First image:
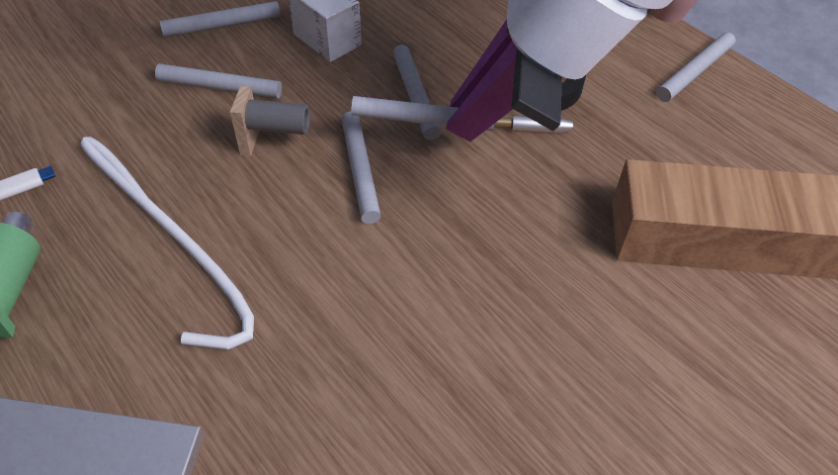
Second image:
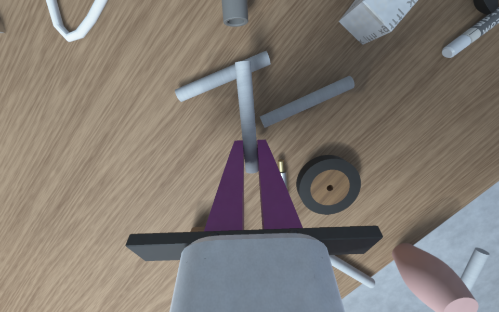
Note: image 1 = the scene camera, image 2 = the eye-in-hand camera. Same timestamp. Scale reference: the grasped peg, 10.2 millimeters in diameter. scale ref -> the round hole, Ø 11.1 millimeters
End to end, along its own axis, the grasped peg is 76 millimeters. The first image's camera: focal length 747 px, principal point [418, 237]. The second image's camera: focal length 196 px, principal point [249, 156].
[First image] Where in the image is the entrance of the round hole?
[306, 119]
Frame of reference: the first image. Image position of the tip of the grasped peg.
[352, 105]
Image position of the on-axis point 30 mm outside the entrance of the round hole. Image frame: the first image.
[361, 124]
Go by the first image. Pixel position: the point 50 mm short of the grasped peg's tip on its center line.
[445, 116]
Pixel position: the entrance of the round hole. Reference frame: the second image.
[235, 22]
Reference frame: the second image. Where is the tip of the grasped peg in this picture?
[242, 62]
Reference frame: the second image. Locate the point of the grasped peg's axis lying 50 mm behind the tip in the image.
[249, 138]
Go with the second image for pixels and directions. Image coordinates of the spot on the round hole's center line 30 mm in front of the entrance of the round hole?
[239, 72]
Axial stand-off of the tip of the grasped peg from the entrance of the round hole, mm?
25.3 mm
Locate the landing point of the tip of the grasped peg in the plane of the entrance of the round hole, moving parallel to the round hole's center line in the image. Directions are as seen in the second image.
[239, 16]
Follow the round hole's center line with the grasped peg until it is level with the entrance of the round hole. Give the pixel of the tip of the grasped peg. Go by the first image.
[305, 101]
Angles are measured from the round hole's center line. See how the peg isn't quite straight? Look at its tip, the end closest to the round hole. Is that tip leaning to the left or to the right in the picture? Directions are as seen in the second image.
Left
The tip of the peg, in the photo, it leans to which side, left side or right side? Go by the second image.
left
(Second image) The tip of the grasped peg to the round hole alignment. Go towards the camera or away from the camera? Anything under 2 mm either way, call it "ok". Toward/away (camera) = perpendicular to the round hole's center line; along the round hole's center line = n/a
Away
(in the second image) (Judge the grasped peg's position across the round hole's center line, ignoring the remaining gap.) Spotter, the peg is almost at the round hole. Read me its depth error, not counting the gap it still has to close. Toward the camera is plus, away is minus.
+10.7 mm
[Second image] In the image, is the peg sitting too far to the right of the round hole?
Yes
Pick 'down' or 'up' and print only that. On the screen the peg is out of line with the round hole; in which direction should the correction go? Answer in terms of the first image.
down
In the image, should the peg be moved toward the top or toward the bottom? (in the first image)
Bottom
